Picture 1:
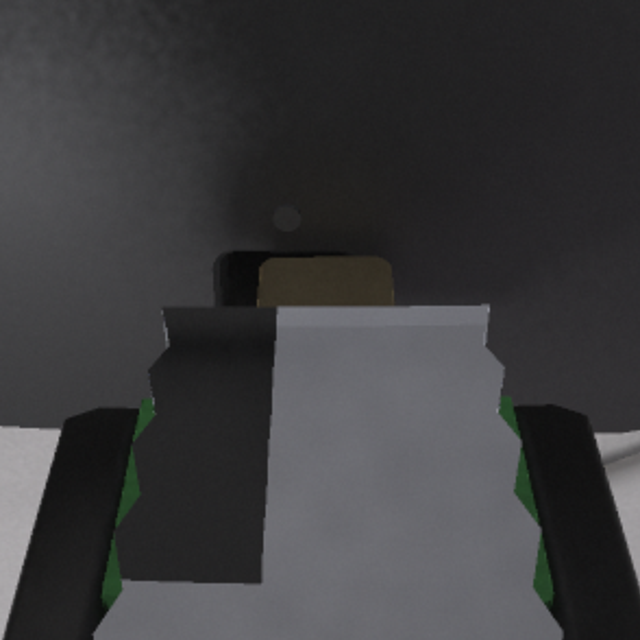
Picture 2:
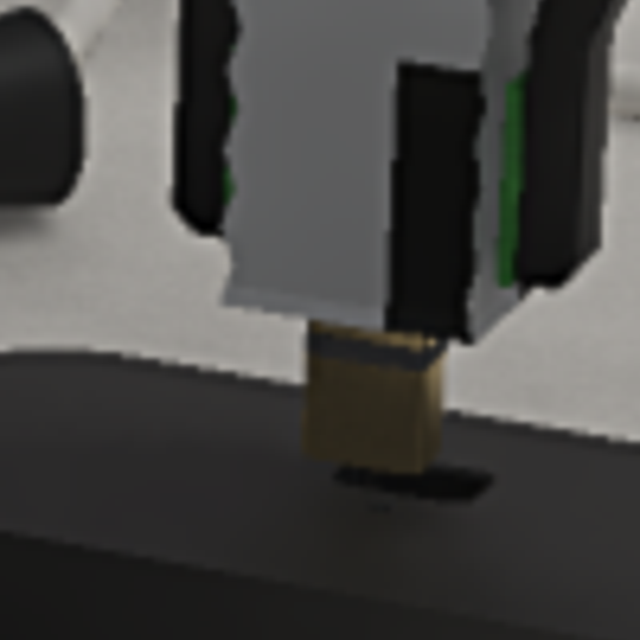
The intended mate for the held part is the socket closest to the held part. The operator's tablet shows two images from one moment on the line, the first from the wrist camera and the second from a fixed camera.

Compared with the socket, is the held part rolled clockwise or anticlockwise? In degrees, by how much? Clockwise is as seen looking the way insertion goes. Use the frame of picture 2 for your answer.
1° anticlockwise
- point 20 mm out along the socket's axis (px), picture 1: (278, 486)

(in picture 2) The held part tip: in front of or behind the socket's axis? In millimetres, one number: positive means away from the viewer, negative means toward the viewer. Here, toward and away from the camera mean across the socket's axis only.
-0.5
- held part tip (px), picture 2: (370, 455)
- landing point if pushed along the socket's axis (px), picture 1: (325, 274)
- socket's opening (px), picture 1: (287, 291)
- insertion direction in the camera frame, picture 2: [-0.02, 0.92, 0.38]
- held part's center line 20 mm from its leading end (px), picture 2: (383, 190)
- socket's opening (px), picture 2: (414, 478)
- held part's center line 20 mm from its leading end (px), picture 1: (327, 490)
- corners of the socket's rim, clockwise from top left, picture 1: (218, 254), (356, 256), (354, 327), (221, 325)
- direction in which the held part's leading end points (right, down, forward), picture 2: [-0.02, 0.92, 0.38]
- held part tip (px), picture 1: (325, 288)
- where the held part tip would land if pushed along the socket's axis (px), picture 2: (369, 478)

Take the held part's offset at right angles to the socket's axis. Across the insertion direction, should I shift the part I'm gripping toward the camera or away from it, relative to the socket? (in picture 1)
I should shift it away from the camera.

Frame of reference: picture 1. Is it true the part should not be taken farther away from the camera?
No
